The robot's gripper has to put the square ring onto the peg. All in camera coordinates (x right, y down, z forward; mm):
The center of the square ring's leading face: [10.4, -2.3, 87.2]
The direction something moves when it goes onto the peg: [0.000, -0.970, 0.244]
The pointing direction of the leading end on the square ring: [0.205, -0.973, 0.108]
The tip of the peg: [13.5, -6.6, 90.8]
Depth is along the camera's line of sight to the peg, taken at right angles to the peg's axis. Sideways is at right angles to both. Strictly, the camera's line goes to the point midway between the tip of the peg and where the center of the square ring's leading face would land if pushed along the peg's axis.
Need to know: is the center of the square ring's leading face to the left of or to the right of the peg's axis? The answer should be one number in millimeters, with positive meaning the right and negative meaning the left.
-2.8

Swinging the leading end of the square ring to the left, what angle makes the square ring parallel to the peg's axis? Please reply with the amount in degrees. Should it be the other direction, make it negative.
13

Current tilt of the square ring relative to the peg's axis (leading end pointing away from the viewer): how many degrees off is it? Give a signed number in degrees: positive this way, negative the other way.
-6

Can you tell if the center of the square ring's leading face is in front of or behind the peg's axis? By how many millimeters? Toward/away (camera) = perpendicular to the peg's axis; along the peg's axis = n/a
In front, 2.8 mm
